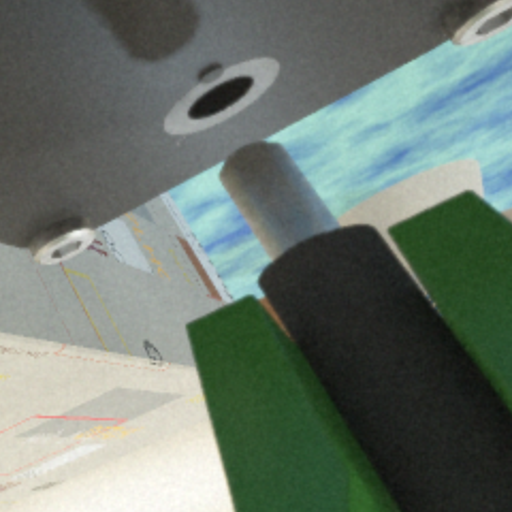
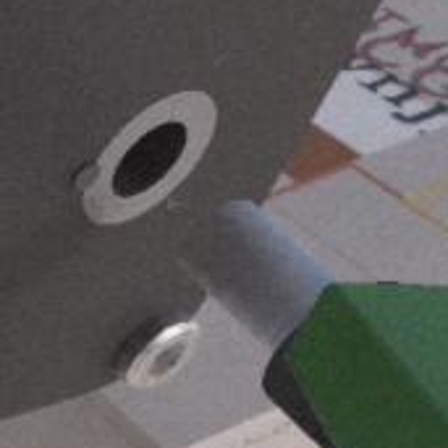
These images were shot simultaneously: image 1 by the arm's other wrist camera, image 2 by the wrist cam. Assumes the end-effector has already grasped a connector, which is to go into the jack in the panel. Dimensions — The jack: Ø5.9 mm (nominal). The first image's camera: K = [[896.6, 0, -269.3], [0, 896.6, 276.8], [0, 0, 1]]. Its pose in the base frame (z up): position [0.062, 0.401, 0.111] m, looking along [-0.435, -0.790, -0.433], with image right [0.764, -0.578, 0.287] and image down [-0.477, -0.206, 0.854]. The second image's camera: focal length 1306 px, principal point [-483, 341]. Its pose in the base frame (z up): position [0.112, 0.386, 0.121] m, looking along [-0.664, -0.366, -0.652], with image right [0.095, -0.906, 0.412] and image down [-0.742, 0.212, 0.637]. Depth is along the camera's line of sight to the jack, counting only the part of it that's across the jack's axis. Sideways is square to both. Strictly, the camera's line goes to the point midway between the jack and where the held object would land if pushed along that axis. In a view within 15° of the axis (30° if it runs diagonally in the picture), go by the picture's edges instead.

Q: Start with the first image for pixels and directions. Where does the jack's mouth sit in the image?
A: [220, 97]

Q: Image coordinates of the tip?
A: [245, 156]

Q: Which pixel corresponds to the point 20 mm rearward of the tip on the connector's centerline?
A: [382, 355]

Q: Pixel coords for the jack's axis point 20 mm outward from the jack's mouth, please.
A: [349, 287]

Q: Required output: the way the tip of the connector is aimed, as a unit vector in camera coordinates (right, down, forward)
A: [-0.21, -0.82, 0.53]

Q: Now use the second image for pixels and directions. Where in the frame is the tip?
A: [208, 228]

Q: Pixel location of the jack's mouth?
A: [149, 159]

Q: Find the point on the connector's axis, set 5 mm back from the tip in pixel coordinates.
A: [263, 277]

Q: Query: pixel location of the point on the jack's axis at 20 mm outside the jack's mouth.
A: [411, 355]

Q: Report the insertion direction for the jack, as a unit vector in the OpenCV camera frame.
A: [-0.41, -0.64, 0.65]

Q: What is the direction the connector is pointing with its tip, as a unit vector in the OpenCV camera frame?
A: [-0.30, -0.66, 0.69]

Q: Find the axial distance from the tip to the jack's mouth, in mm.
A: 6 mm

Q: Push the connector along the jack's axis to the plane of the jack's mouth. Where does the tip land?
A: [135, 173]

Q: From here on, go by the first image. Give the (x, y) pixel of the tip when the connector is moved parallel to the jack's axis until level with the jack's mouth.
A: [208, 100]

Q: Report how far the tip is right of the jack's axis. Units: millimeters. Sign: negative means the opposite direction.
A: -1

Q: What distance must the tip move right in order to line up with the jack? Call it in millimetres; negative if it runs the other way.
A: +1

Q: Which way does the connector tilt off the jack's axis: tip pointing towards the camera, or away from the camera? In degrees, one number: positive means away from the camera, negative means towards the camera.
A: +7

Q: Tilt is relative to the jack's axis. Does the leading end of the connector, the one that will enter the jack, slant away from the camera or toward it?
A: away
